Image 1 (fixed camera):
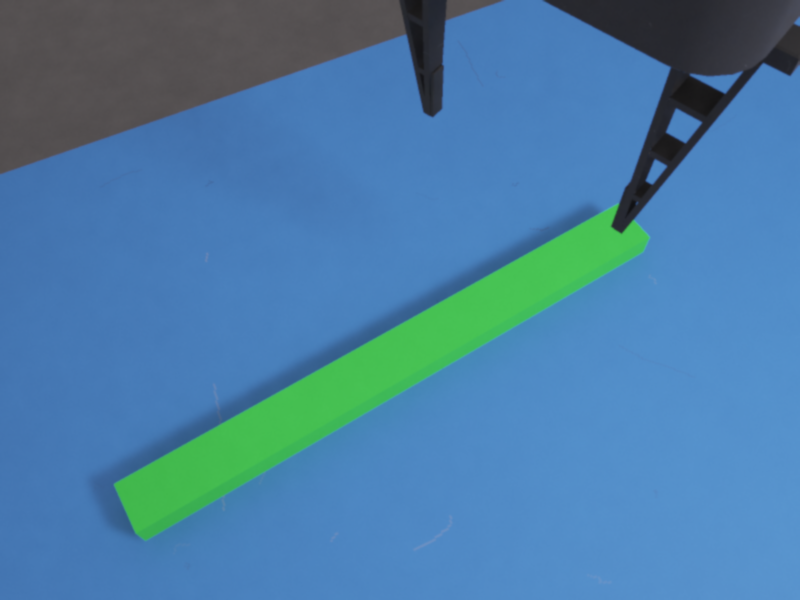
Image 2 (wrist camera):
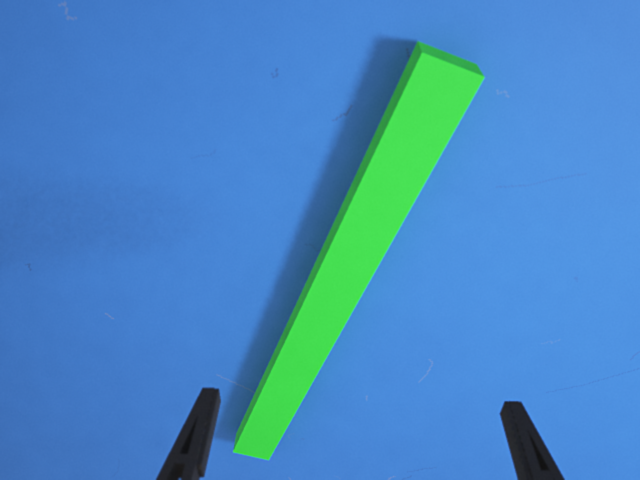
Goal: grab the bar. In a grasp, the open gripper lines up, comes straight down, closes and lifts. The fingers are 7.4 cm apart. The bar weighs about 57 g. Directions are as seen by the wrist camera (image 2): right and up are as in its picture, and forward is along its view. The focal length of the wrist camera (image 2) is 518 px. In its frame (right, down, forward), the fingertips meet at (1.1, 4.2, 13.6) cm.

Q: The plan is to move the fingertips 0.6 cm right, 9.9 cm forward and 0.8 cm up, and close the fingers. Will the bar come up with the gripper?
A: Yes

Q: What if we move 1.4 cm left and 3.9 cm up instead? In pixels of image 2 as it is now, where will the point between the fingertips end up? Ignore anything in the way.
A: (305, 251)

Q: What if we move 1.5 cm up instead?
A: (360, 344)
